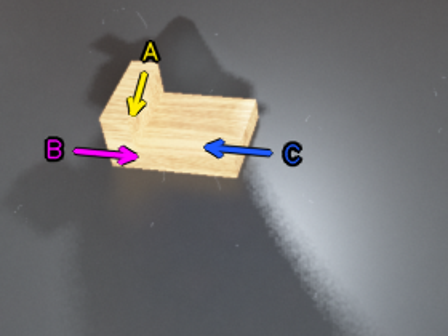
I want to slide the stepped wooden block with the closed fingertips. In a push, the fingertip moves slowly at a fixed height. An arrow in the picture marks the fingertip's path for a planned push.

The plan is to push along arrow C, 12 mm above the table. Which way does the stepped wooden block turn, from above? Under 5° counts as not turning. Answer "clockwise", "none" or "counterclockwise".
clockwise
